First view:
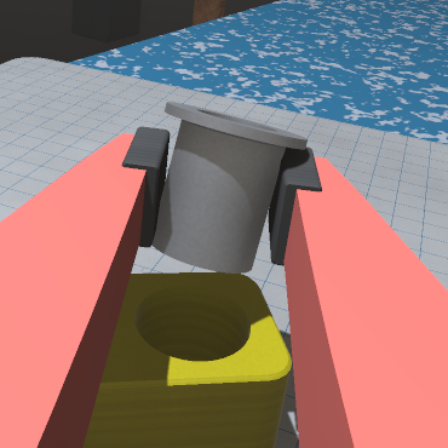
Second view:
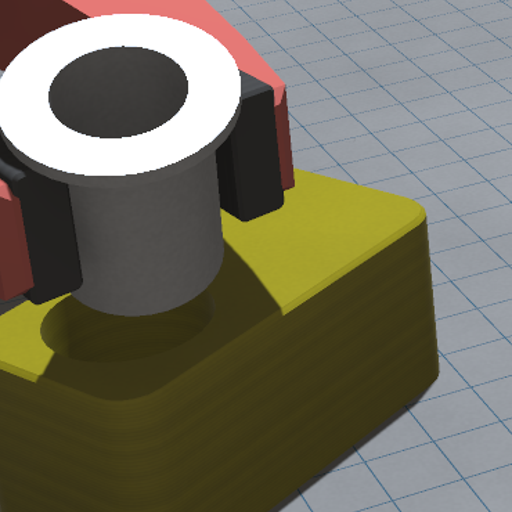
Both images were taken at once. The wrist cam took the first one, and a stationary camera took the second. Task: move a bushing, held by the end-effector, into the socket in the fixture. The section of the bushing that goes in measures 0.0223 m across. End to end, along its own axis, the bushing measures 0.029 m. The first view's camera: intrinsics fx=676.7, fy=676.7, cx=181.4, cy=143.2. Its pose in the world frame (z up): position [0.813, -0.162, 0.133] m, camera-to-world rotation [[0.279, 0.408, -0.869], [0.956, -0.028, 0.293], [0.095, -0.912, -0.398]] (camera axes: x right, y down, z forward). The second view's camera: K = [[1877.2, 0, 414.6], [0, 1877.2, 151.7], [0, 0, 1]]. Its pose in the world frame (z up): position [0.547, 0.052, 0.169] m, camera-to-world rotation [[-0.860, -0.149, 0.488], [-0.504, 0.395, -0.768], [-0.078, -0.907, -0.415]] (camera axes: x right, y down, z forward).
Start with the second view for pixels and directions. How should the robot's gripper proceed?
Tilt the bushing's tail end 19° away from the camera, pivoting on its leading end. Move the bushing 0.3 cm left and 0.6 cm away from the camera. Then slide it straight in.
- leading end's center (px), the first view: [201, 253]
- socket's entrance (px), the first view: [192, 320]
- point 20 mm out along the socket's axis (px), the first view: [203, 239]
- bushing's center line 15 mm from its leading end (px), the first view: [219, 185]
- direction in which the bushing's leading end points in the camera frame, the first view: [-0.25, 0.96, 0.10]
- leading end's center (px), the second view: [140, 253]
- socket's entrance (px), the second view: [128, 316]
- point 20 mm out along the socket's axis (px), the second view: [107, 187]
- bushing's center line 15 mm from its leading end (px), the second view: [129, 173]
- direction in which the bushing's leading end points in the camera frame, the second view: [-0.01, 0.73, 0.69]
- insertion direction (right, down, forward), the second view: [0.08, 0.91, 0.41]
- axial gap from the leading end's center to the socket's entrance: 1.2 cm
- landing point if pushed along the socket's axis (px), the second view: [153, 334]
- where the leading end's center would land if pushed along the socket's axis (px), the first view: [195, 301]
